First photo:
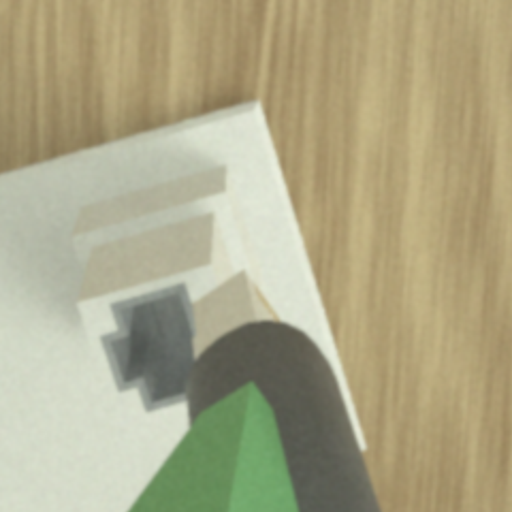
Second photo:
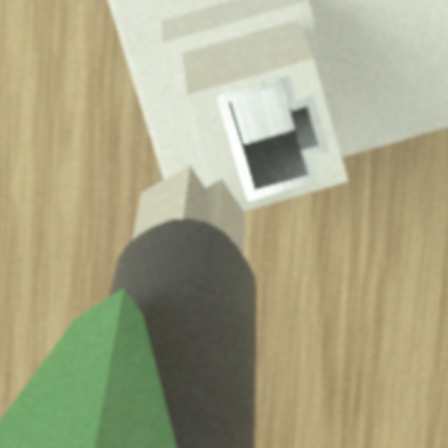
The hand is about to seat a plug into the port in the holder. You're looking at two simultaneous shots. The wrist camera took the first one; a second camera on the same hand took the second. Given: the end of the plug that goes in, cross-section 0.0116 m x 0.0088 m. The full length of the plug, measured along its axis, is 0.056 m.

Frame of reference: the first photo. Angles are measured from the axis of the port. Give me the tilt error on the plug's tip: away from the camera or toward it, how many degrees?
Away from the camera, 2°
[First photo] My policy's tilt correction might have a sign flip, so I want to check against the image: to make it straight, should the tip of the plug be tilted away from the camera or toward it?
The tip should be tilted toward the camera.
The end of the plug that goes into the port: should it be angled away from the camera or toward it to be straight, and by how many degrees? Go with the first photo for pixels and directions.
Toward the camera, 2°
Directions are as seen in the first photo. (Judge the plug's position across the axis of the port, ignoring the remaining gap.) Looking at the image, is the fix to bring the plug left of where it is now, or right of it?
The fix is to bring it left.
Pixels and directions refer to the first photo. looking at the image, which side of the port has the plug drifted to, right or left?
right
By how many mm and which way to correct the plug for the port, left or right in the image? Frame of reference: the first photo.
8.9 mm left
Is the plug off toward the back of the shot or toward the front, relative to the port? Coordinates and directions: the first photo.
Toward the front
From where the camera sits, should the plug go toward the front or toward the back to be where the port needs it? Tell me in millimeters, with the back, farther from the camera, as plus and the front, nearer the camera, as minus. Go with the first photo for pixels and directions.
+7.0 mm
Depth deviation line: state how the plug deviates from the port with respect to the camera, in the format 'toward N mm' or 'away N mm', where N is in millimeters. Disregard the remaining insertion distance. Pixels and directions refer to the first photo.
toward 7.0 mm
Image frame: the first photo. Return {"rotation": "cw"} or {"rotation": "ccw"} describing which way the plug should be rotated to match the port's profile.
{"rotation": "cw"}
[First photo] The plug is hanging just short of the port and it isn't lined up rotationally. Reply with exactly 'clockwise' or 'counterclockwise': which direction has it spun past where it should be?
counterclockwise
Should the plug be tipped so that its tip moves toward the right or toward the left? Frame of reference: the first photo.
Its tip should move toward the right.
